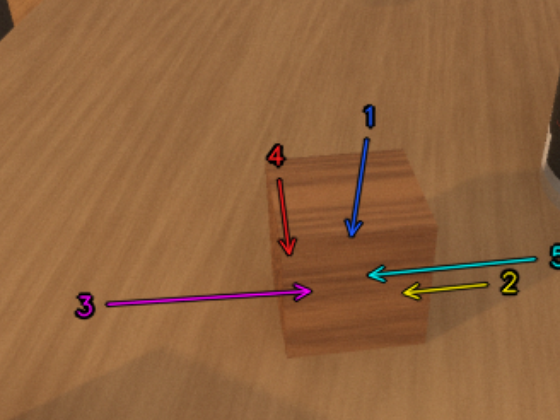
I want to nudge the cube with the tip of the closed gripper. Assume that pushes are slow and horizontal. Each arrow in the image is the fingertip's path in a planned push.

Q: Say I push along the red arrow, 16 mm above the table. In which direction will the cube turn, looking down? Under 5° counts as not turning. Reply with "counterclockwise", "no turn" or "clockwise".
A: counterclockwise
